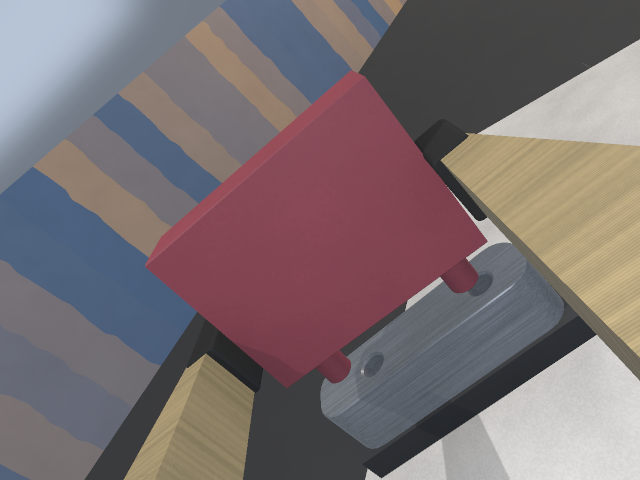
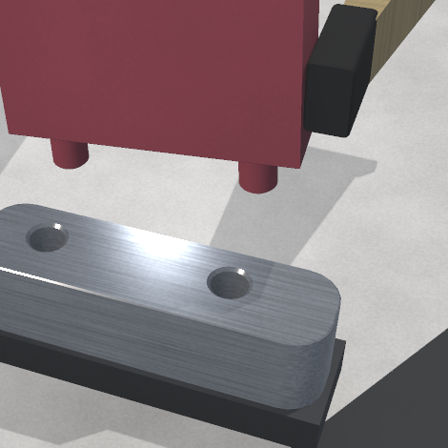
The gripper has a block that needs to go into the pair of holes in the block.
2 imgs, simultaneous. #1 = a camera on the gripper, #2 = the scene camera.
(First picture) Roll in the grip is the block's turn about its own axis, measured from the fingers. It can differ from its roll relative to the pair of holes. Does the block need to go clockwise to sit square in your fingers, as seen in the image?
Yes
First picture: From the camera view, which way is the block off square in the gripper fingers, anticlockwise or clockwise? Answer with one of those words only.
anticlockwise
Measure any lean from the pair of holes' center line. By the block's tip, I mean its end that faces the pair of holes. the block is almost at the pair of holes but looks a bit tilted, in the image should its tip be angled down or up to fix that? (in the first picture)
its tip should be angled up.
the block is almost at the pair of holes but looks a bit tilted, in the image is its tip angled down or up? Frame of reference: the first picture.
its tip is angled down.
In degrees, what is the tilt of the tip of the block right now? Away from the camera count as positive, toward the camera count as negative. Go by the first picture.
+2°
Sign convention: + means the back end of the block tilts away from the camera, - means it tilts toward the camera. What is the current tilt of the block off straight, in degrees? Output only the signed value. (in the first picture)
-2
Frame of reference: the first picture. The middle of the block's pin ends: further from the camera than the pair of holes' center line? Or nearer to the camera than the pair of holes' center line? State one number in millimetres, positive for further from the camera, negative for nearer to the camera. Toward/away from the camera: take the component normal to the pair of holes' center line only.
-14.6
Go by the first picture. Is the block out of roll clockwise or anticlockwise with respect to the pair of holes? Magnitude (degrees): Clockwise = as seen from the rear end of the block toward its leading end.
anticlockwise, 3°
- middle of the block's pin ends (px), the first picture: (401, 328)
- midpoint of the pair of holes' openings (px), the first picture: (423, 325)
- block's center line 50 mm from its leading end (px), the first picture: (291, 211)
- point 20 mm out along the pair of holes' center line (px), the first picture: (385, 290)
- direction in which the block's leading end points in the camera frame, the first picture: [0.64, 0.68, 0.36]
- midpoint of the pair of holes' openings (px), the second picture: (135, 259)
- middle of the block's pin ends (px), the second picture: (162, 171)
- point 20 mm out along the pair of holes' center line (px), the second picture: (135, 196)
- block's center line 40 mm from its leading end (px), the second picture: (151, 26)
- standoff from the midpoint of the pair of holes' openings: 15.5 mm
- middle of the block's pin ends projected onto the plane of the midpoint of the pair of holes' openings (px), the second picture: (161, 219)
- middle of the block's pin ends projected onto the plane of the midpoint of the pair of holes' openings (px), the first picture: (432, 357)
